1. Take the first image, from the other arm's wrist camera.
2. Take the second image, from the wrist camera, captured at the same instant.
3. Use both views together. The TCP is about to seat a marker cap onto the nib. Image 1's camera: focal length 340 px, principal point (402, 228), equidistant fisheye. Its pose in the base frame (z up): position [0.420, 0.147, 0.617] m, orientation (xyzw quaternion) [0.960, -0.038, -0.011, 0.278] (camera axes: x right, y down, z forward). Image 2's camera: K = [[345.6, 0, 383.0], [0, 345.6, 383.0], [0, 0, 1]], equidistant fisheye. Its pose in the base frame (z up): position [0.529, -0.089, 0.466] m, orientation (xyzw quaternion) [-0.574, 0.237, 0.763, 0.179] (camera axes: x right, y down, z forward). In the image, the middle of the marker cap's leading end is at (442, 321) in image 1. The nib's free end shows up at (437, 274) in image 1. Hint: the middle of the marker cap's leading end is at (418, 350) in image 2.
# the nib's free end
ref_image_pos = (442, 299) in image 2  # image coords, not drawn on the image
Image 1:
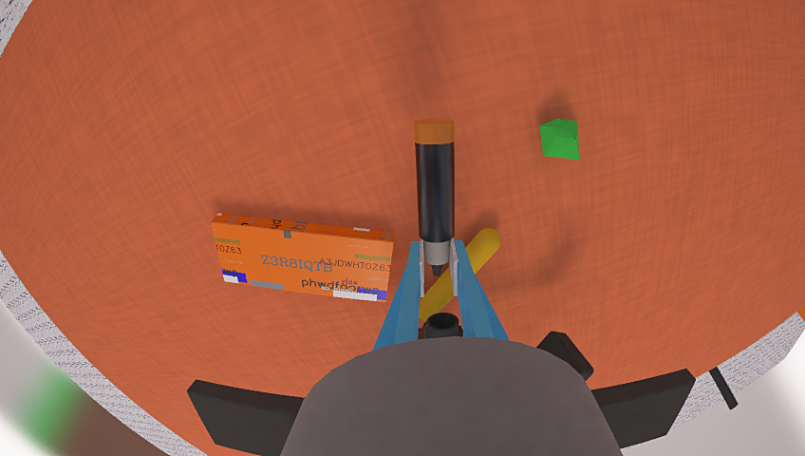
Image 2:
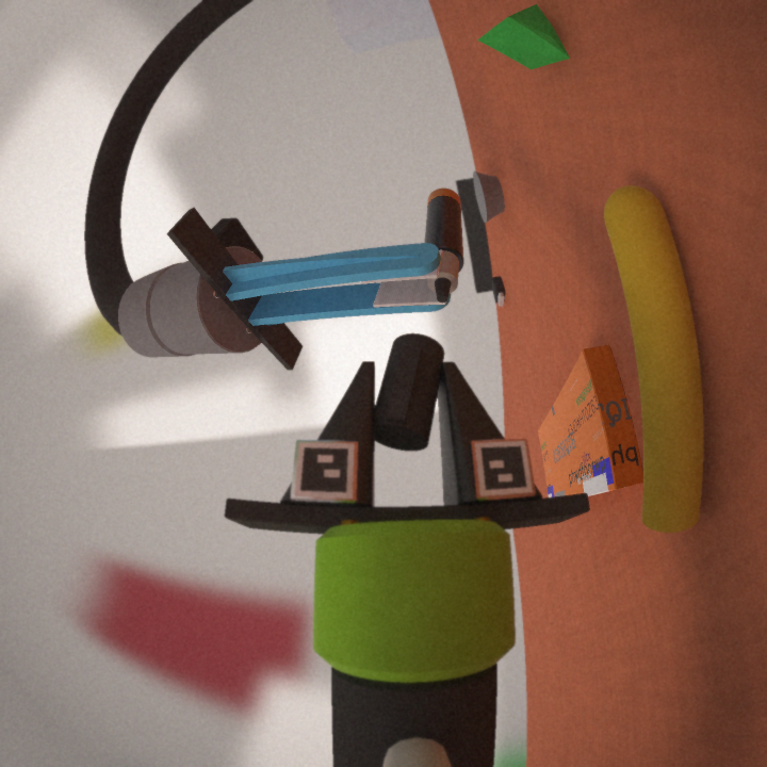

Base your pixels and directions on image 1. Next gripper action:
Swing the marker cap's back end 2° to the left and 5° away from the viewer, pivoting on its leading end. Shift the marker cap 3.4 mm to the left and 7.4 mm away from the viewer. Then guide it straight on.
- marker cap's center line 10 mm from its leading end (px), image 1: (443, 334)
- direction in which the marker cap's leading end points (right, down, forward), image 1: [-0.08, -0.95, -0.32]
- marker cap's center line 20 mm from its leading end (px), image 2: (407, 396)
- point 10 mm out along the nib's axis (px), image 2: (441, 316)
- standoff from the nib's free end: 28.6 mm
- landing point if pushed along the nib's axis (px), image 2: (423, 296)
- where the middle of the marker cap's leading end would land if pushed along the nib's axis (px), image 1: (443, 281)
